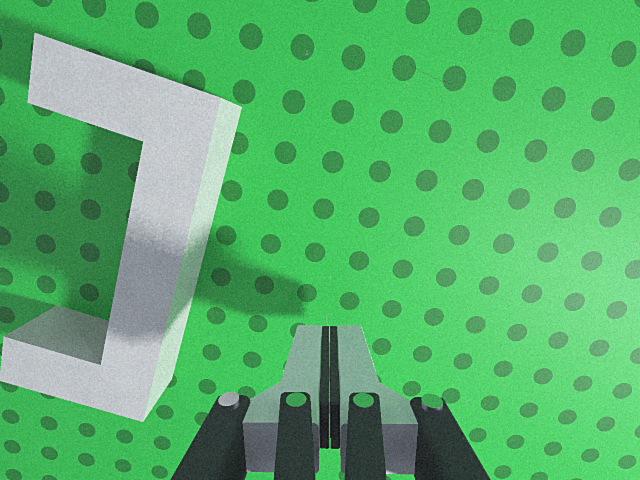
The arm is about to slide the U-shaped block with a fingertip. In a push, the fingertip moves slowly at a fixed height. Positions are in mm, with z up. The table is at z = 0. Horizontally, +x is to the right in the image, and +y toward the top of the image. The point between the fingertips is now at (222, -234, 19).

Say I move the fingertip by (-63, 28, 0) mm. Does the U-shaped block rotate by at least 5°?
No.
